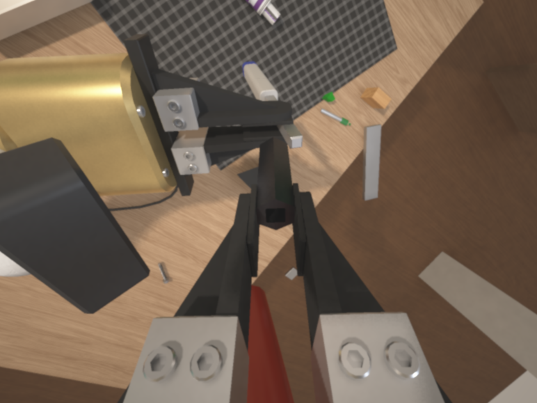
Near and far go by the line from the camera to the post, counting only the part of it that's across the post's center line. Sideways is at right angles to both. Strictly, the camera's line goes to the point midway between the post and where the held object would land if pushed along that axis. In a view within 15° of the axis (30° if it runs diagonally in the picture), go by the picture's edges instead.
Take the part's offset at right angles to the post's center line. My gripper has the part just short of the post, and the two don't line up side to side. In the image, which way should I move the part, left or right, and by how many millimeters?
Right, 11.3 mm
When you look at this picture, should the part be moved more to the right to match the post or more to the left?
right
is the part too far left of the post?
yes
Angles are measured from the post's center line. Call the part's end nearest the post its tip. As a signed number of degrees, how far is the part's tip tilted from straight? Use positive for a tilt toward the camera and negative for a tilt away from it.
-7°
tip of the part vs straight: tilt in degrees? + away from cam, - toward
+7°
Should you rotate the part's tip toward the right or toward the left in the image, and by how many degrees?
Toward the left, 11°
